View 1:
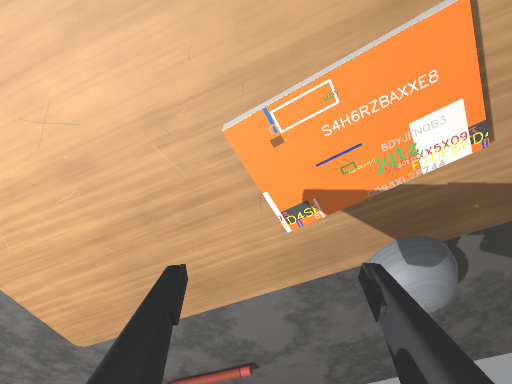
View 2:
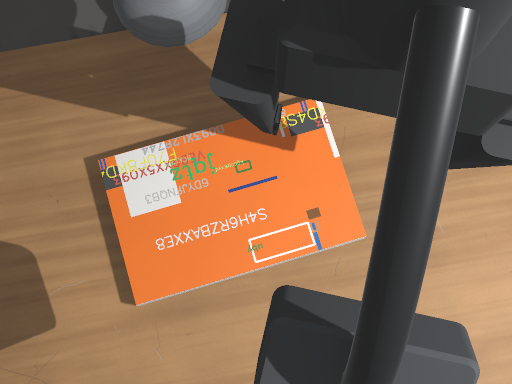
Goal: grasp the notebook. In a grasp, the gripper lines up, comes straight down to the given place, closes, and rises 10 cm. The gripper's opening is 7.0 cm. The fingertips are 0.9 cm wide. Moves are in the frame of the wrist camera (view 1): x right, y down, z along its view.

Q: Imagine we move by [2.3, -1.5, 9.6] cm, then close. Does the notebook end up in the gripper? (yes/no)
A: no

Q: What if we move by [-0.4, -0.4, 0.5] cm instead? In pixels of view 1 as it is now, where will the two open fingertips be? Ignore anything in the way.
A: [180, 258] and [346, 256]

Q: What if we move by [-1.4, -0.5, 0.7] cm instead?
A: [158, 255] and [321, 254]
